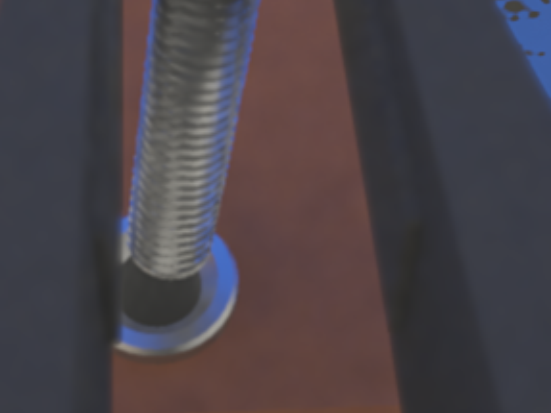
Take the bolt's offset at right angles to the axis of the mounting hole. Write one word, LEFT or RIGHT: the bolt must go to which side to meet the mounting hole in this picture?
LEFT
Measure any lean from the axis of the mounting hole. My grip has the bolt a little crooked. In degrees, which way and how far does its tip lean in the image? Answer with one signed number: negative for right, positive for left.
7°
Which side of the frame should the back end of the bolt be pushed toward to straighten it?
Left
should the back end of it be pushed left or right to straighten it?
left
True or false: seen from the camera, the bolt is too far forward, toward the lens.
False
